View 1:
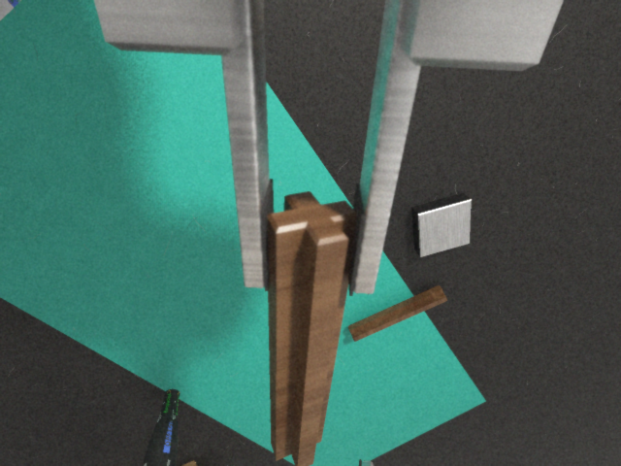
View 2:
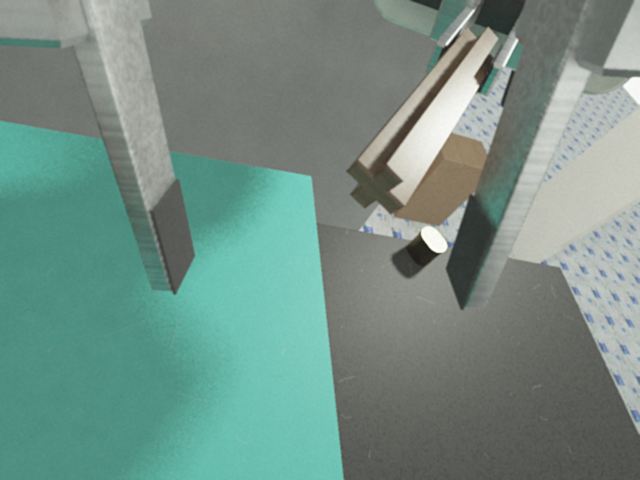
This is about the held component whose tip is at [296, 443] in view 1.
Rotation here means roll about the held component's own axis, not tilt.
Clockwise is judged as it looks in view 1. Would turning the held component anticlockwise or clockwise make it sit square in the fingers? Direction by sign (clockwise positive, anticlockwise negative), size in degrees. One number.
25
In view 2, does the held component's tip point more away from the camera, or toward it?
toward
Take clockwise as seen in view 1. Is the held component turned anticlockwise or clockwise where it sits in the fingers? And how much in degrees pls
25 degrees anticlockwise
